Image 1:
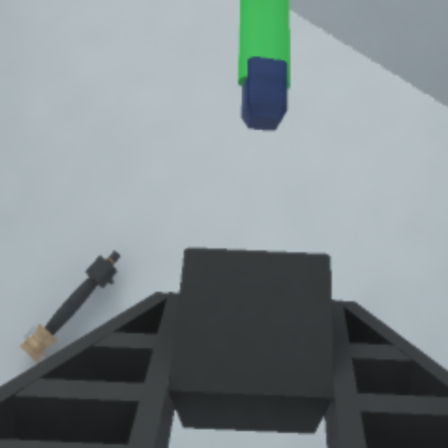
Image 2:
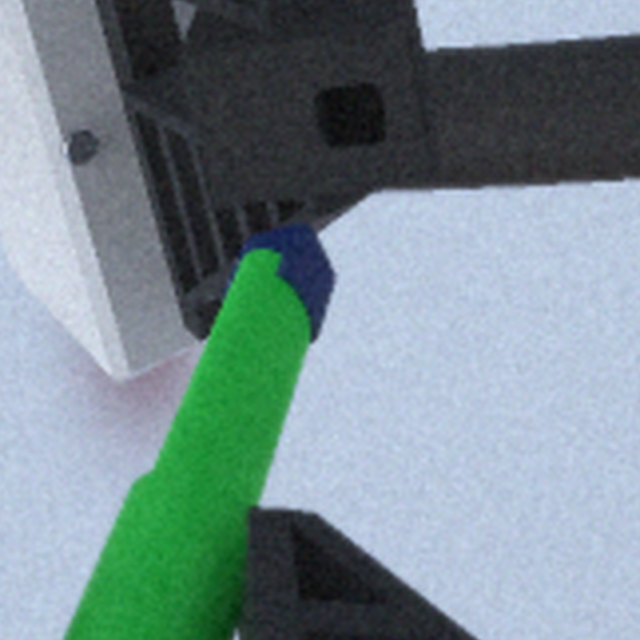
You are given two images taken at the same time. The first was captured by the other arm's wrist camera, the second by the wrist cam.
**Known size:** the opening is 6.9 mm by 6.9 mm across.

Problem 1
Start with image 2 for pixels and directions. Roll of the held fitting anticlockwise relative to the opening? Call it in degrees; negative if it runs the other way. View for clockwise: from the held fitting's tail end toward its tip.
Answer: 13

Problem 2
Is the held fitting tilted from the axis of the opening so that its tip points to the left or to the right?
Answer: right

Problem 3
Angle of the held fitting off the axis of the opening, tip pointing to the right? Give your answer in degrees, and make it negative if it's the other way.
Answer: 6

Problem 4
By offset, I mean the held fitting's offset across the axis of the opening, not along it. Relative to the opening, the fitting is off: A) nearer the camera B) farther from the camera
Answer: B

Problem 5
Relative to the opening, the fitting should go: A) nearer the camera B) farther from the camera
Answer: A
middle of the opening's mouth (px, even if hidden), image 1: [256, 293]
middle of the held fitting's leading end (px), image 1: [264, 123]
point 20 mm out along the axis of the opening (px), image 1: [263, 165]
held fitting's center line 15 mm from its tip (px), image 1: [264, 43]
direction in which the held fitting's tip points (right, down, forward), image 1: [0.00, 0.85, -0.52]
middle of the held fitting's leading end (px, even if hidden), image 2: [293, 251]
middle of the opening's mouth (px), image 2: [351, 116]
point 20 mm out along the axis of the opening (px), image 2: [341, 216]
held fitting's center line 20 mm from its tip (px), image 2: [242, 389]
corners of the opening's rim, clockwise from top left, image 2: [310, 90], [378, 80], [391, 141], [324, 150]
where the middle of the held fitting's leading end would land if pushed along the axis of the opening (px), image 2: [313, 120]
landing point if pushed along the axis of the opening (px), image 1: [256, 283]

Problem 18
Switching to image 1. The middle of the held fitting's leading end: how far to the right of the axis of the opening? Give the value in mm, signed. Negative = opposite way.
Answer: -0.2

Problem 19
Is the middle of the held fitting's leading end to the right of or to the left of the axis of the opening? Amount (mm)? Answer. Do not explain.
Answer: 0.2 mm left
